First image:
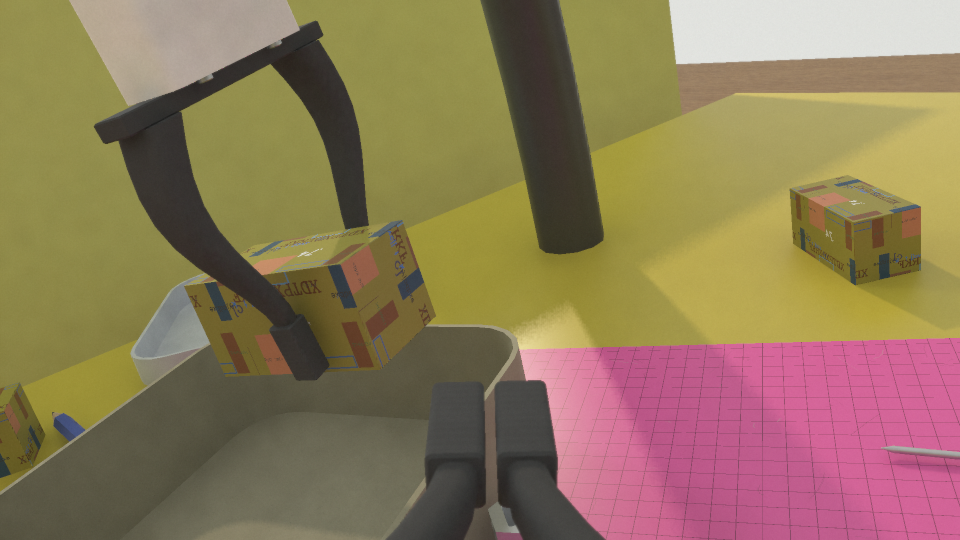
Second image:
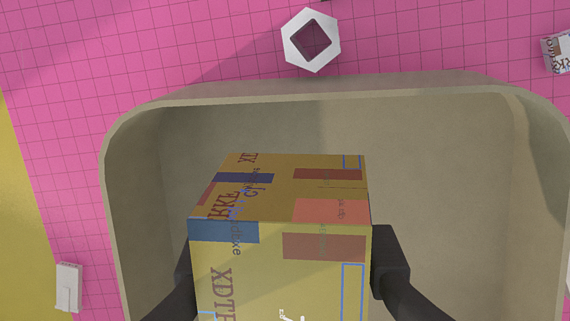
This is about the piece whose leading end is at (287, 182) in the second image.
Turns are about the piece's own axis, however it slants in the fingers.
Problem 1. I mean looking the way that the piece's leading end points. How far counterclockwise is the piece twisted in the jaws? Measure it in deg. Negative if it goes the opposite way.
7

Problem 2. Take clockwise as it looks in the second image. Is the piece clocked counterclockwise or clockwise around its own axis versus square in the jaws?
Clockwise

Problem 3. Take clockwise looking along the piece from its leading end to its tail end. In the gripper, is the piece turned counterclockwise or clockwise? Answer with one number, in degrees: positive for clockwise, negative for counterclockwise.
7

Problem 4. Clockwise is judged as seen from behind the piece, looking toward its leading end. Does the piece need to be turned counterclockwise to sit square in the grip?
No
